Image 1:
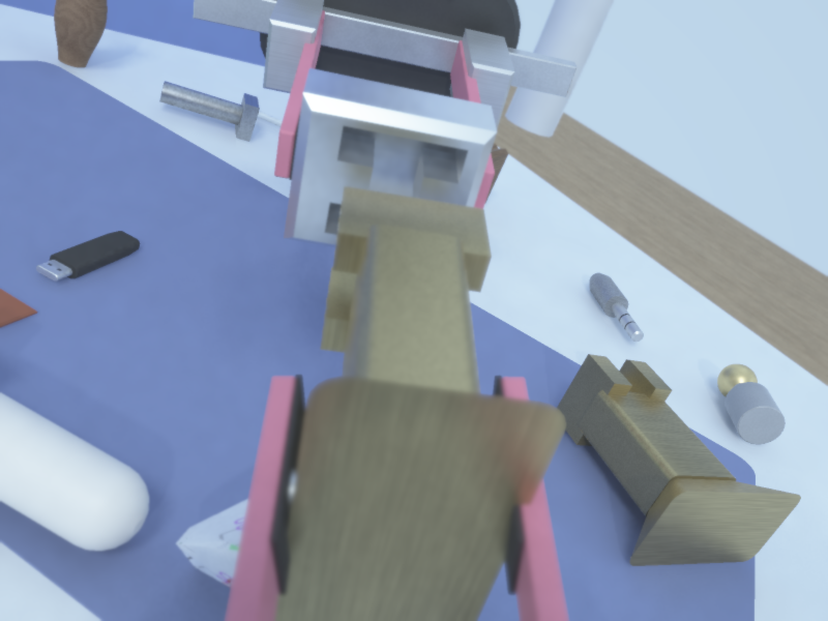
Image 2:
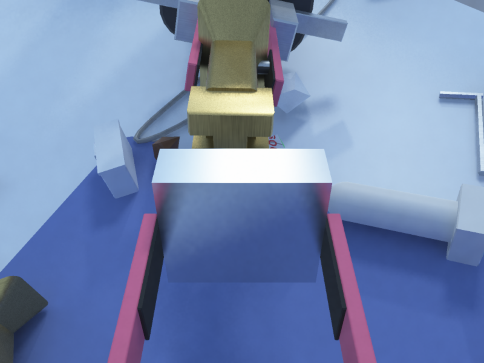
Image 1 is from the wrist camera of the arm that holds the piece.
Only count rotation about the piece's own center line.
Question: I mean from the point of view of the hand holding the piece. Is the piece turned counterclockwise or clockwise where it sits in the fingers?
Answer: clockwise

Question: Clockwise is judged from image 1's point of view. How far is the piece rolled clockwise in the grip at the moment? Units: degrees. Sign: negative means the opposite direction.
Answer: 10

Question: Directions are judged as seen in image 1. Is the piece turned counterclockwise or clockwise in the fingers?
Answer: clockwise
